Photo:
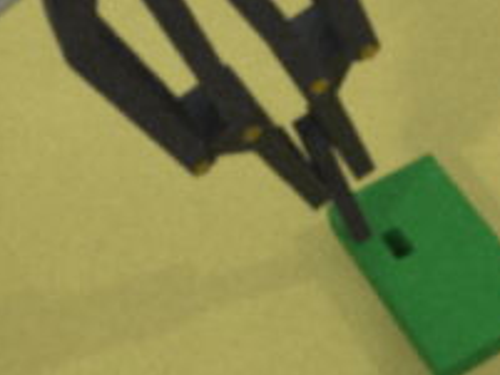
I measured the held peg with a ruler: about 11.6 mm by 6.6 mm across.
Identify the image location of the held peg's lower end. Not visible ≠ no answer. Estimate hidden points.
(358, 229)

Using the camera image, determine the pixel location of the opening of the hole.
(397, 242)

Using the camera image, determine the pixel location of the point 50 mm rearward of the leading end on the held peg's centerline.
(319, 151)

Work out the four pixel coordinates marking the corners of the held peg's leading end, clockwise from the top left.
(344, 223), (357, 214), (372, 236), (358, 244)

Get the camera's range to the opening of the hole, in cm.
30.3 cm

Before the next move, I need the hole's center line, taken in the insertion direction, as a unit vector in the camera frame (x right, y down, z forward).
[0.02, 0.47, 0.88]

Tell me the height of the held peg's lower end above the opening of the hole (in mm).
2.2 mm

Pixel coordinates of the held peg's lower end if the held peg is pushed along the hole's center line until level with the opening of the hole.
(358, 233)

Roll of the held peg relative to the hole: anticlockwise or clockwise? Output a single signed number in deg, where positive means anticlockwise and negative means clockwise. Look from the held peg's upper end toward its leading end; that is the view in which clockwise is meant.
-1

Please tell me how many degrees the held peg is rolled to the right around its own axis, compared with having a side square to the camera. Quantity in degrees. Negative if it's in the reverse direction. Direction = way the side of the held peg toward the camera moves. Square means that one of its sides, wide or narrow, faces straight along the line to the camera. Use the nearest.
6

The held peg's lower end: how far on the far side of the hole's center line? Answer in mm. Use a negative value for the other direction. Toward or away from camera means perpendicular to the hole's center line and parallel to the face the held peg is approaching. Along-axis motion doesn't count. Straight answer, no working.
6.1

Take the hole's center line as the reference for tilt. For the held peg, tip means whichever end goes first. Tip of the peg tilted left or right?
Right

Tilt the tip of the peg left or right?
Left

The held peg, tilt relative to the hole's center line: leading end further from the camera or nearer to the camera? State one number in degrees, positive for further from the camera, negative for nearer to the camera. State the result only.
4

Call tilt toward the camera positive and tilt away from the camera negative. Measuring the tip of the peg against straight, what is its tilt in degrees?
-4°

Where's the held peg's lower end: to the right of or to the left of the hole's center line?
Left
